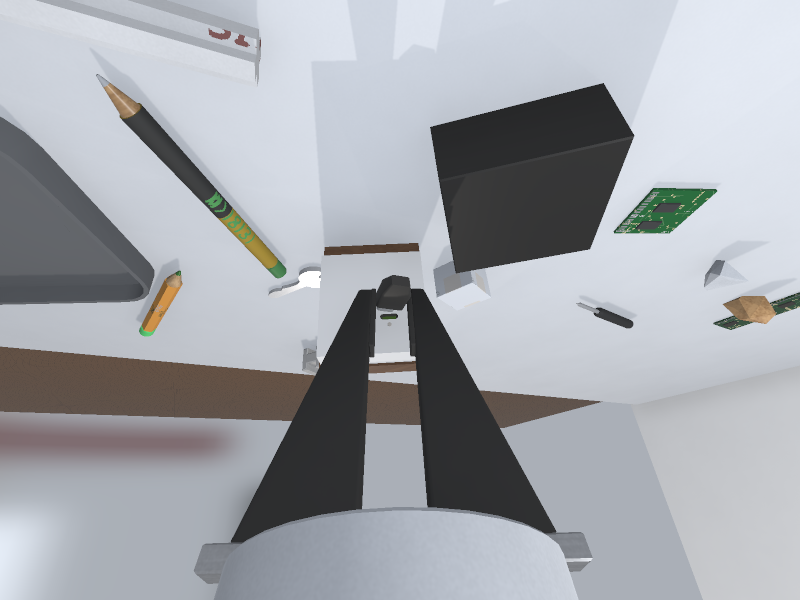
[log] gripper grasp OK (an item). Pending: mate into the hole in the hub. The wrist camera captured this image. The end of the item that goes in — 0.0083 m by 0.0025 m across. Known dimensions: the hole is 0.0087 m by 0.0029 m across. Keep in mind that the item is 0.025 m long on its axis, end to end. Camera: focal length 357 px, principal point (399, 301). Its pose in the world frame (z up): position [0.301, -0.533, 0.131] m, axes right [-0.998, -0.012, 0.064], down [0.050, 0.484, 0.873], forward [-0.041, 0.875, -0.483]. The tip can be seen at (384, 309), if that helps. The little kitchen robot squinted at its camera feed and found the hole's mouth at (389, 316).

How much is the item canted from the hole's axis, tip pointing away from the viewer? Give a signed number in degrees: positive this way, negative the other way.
-2

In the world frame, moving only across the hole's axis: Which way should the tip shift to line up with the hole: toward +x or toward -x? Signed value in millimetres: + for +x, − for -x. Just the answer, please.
-1.9

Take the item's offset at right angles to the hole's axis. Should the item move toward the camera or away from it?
toward

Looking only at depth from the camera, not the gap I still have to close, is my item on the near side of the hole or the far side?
It's on the far side.

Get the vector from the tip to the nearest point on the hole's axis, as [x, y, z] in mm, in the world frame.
[-1.9, 0.0, 2.5]

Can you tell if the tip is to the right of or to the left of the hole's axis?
Left

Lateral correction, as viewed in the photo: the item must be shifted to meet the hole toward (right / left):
Right

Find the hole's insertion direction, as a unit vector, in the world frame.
[0.00, 1.00, 0.00]

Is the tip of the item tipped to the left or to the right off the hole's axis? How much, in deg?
Left, 17°

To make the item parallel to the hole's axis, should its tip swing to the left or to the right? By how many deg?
Right, 17°

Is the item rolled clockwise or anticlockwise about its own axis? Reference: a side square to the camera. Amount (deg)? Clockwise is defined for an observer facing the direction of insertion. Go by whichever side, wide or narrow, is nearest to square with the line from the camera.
Anticlockwise, 26°

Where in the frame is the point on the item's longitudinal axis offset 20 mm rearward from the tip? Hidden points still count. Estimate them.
(397, 287)

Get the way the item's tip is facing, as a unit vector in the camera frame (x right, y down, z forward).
[-0.30, 0.50, 0.81]

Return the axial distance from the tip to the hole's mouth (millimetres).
2.8 mm

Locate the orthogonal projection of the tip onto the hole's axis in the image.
(389, 313)

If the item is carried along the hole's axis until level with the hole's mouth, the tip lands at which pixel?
(384, 312)
